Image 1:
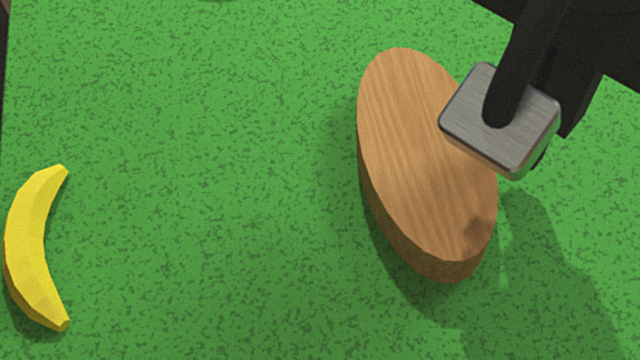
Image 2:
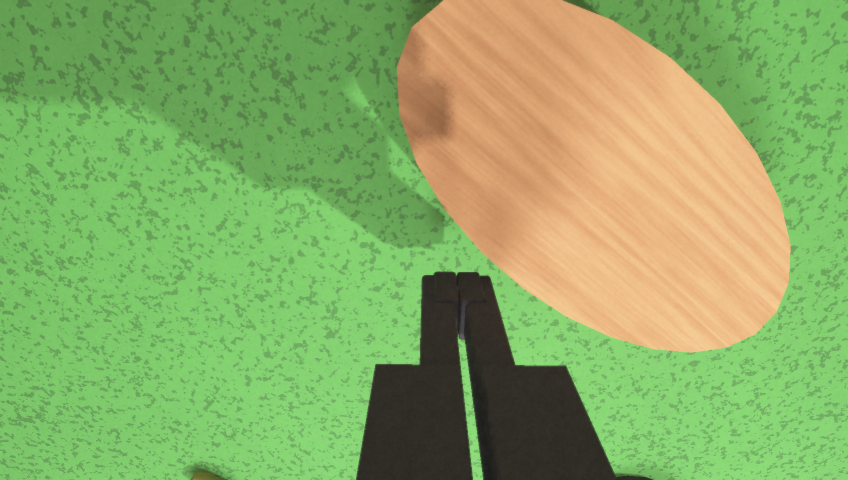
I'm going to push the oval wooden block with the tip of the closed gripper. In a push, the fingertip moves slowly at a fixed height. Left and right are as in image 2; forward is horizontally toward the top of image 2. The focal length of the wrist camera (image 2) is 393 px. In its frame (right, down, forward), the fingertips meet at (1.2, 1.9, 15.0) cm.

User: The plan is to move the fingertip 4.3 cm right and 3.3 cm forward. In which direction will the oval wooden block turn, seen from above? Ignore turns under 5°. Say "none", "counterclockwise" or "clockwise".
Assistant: none

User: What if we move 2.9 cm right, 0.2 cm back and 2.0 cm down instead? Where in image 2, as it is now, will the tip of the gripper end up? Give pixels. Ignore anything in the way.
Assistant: (518, 268)

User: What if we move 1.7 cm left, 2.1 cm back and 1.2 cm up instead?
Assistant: (411, 355)

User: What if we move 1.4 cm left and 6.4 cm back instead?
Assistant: (420, 411)

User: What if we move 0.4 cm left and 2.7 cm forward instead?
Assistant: (445, 224)
